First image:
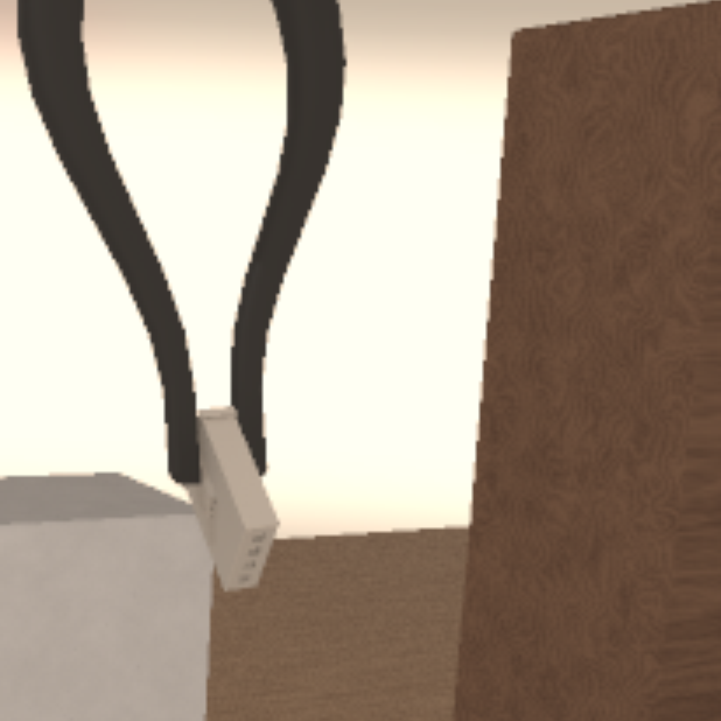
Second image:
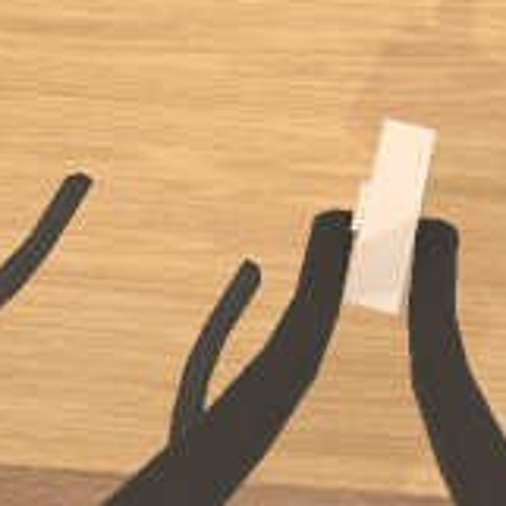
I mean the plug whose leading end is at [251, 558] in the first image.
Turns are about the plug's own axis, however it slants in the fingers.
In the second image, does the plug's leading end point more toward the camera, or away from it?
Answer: away
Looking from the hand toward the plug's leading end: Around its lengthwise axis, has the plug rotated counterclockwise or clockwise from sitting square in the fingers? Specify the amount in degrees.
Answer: 8.1 degrees clockwise
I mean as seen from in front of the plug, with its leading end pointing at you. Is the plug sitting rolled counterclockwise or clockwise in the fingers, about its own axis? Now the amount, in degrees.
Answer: 8.1 degrees counterclockwise
